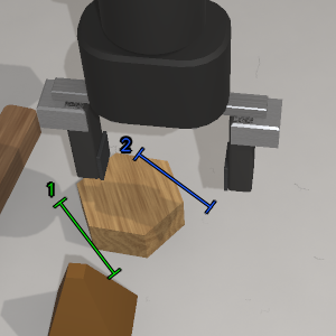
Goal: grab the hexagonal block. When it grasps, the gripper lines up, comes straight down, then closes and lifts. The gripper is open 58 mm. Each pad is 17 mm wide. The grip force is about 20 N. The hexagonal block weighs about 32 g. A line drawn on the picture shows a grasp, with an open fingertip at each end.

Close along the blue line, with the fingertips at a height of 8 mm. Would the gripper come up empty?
Yes.
